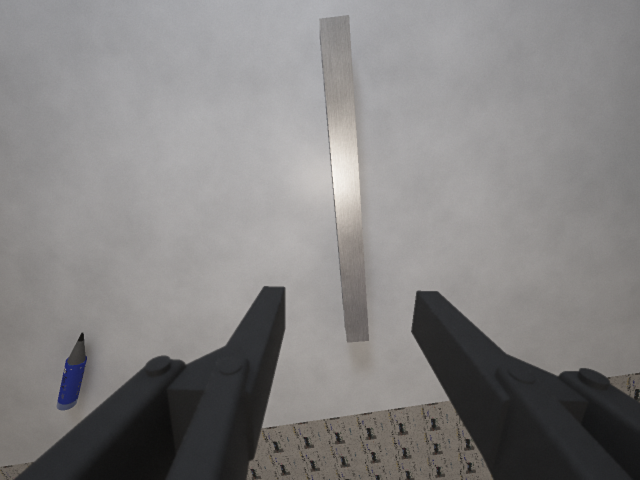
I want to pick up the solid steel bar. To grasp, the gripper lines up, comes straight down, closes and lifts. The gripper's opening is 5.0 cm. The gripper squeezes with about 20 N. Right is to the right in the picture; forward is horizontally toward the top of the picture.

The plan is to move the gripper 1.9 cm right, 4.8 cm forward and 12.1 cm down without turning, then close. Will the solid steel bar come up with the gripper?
Yes

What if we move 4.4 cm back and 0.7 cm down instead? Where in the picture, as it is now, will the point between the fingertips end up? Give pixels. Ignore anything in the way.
(345, 387)

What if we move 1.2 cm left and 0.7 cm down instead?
(319, 301)

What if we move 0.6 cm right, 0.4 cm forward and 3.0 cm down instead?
(356, 273)

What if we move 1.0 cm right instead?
(374, 310)
